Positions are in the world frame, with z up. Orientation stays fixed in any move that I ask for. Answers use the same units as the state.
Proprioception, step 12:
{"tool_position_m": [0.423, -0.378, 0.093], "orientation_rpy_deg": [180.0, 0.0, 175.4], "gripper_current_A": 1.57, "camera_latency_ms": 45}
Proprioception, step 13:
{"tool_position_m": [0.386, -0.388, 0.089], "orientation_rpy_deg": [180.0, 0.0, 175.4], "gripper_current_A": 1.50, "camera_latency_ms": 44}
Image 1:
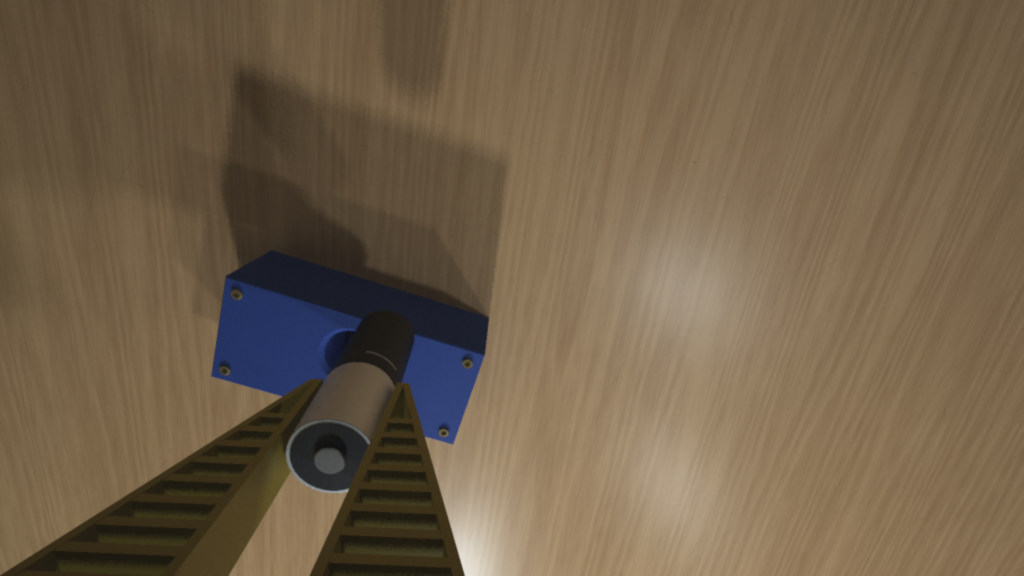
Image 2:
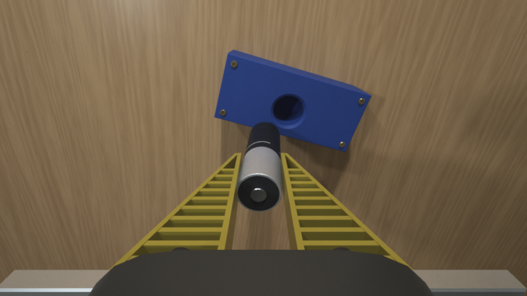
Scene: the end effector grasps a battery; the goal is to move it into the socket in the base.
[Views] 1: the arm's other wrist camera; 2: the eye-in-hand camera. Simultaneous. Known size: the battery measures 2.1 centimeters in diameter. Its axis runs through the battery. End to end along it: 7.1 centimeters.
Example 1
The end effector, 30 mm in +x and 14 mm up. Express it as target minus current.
[0.030, 0.000, 0.014]
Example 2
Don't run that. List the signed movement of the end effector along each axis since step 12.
[-0.037, -0.010, -0.004]
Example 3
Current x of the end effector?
0.386 m
